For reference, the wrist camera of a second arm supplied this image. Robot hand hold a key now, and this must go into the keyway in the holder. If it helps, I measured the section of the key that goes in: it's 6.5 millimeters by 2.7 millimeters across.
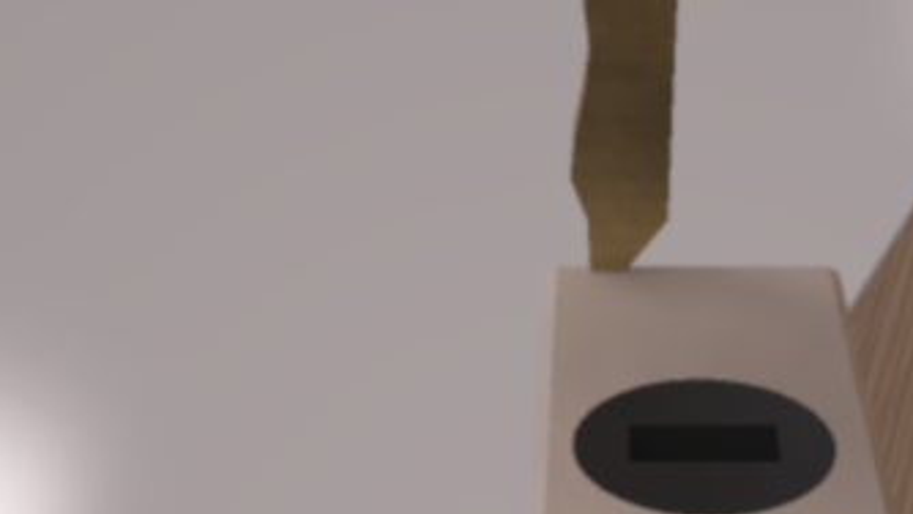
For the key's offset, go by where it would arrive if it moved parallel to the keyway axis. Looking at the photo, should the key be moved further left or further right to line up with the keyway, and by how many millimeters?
Further right, 5.2 mm
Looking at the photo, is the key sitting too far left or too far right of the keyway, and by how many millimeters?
Too far left, 5.2 mm
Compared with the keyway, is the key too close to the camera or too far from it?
Too far
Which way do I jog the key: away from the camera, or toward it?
toward
